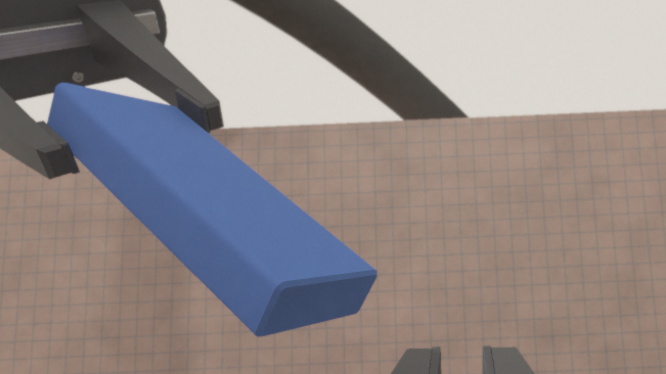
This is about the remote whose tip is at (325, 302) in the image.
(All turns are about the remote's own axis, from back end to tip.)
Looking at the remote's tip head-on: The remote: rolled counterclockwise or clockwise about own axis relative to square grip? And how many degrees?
clockwise, 28°
